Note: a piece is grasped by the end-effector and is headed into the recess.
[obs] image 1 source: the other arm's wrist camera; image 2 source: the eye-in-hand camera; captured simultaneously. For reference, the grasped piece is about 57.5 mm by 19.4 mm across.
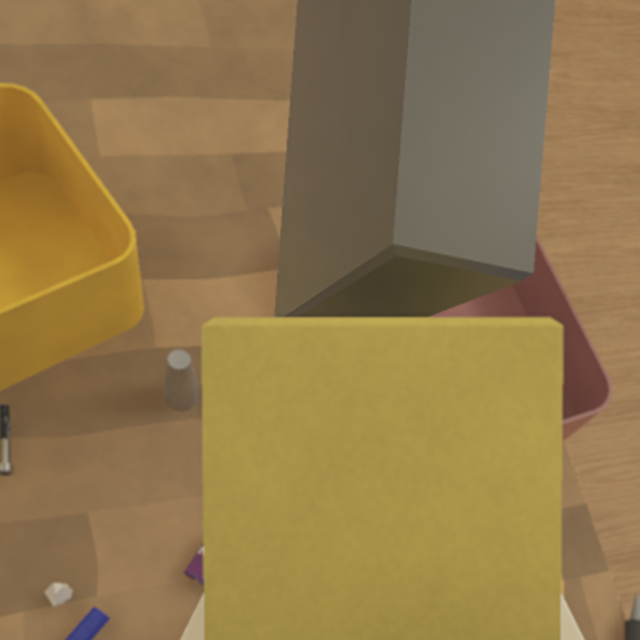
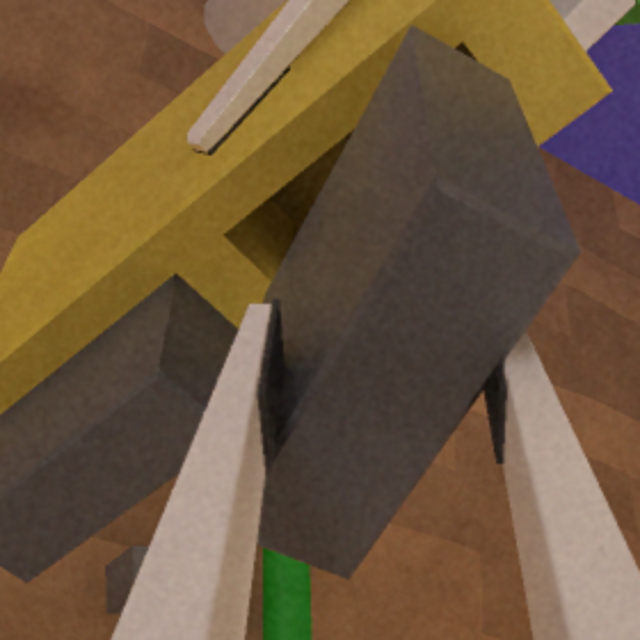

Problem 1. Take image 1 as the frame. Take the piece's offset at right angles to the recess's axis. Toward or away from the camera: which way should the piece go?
Away from the camera

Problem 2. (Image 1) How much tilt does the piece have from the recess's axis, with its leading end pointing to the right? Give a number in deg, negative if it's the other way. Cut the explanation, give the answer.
-4

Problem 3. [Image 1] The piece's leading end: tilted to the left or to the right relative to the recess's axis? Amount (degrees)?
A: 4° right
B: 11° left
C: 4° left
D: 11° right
C

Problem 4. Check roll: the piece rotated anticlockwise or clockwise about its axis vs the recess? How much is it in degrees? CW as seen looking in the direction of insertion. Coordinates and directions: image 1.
22° anticlockwise

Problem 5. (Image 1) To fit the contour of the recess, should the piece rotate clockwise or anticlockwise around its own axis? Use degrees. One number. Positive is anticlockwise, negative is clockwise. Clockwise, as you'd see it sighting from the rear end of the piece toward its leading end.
-22

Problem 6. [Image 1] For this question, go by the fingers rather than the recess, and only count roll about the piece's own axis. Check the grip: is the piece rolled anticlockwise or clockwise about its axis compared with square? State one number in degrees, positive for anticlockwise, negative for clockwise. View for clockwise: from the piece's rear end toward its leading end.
-30

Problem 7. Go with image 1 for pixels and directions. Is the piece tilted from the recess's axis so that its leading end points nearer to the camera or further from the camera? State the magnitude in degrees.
1° nearer

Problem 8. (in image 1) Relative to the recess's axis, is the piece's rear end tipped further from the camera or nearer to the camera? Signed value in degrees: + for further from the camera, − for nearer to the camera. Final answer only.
1

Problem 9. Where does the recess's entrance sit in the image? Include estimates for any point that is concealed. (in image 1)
(368,373)

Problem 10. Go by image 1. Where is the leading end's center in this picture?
(377,309)

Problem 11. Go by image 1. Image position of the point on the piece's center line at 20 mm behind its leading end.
(386,181)

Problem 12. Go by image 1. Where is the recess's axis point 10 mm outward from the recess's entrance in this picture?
(368,310)

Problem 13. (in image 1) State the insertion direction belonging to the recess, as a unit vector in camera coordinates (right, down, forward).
[0.00, 1.00, 0.03]

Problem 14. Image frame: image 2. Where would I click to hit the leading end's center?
(380,191)

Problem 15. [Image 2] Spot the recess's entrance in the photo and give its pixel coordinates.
(371,181)

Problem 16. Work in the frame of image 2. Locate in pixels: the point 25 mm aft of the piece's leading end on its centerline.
(381,250)

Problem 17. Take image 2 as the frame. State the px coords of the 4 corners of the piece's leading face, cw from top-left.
(413,30), (501,80), (351,327), (271,290)

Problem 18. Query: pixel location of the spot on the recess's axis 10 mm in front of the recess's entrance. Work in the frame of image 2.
(375,204)

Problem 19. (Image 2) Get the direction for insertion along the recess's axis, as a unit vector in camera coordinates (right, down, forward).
[-0.07, -0.57, 0.82]

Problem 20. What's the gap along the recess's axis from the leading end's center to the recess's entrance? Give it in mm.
9.7 mm

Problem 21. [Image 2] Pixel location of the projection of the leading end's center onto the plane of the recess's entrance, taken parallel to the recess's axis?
(376,169)

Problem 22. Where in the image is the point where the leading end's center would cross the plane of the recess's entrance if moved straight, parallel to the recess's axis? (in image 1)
(377,371)

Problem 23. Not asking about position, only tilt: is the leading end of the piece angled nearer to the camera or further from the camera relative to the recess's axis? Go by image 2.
Further

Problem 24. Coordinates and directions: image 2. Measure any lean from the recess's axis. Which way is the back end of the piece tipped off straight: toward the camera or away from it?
The back end is tipped toward the camera.
